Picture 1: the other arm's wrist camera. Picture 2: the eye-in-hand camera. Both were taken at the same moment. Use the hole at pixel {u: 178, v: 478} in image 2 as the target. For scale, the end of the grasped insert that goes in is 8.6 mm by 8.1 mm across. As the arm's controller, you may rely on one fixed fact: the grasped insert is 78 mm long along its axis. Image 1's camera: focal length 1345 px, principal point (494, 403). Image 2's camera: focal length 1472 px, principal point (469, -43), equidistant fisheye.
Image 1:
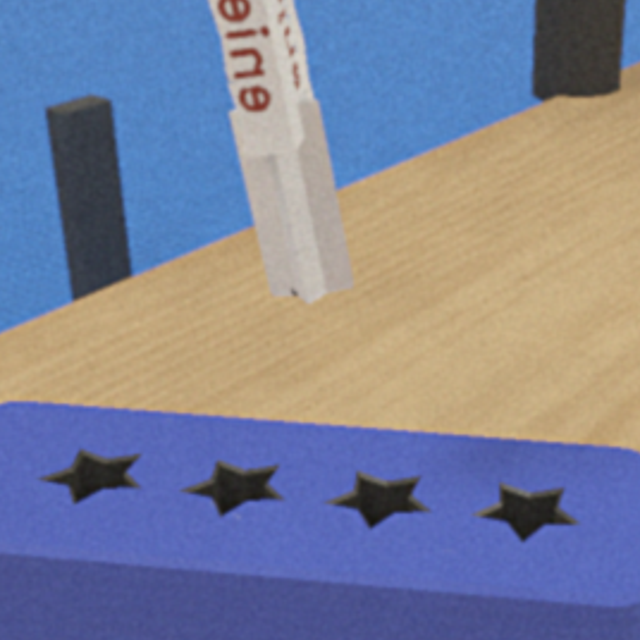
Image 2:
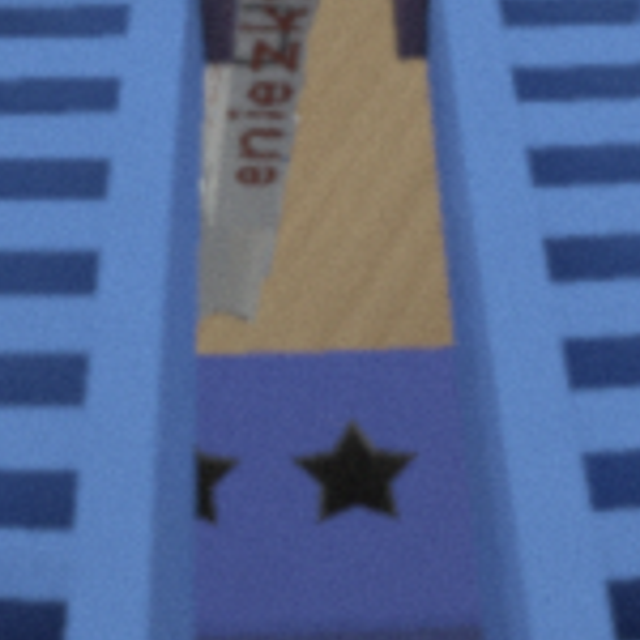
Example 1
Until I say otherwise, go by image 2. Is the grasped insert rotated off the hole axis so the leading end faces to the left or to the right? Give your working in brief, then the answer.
Leading end at (218, 288)
20 mm back along its center line: (242, 119)
If it were straight, that would be at (198, 115)
The difference has a component of 43.4 px to the right
At about 14.1 px/mm, that's 43.4 / 14.1 = 3.1 mm
Its top leans asin(3.1 / 20) = 9° that way, so its leading end points to the left
So: left
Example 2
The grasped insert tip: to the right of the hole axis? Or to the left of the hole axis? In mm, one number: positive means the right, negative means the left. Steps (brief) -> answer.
Leading end at (218, 288), hole at (178, 478)
Gap along the axis ≈ 26.5 mm
Pushed straight in, it lands at (240, 457)
Its miss has a component of 64.8 px to the right
Scale that way ≈ 10.61 px/mm
Offset = 64.8 / 10.61 = 6.1 mm
So: +6.1
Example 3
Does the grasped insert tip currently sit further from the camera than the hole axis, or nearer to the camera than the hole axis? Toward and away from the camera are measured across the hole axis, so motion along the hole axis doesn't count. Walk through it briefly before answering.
Image 2: leading end at (218, 288), hole at (178, 478)
Image 1: leading end at (315, 286), hole at (380, 497)
Let g be the gap along the axis, d the offset away from image 2's camera, and s the offset to the right in image 2
s ≈ 6.1 mm
In image 2 it looks 14.4 mm out along the axis: 0.51 g + 0.86 d - 0.04 s = 14.4
In image 1 it looks 21.5 mm out along the axis: 0.84 g - 0.55 d + 0.02 s = 21.5
Solving: g = 26.4 mm, d = 1.4 mm
So: further
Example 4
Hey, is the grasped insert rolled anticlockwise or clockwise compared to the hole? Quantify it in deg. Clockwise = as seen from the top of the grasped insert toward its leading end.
5 degrees anticlockwise
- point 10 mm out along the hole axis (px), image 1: (379, 420)
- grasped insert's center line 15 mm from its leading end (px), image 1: (284, 144)
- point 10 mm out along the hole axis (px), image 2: (166, 422)
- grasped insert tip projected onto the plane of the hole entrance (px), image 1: (325, 504)
